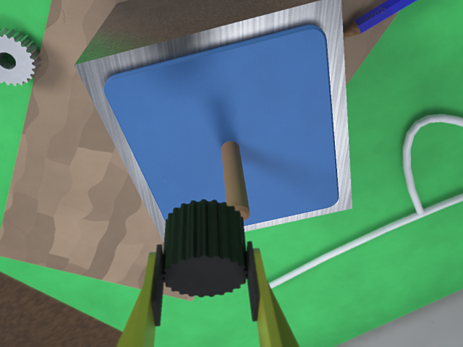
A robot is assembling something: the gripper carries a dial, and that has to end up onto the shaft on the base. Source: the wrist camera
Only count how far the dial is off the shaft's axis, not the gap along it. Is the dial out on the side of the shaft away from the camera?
No
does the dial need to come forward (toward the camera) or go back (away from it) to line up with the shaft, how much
back, 11.2 mm
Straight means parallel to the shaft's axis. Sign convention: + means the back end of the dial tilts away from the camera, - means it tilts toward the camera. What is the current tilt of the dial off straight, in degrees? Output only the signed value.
+10
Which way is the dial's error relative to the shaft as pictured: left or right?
Left
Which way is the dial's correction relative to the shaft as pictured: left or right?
Right
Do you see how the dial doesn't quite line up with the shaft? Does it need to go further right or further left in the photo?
It needs to go further right.
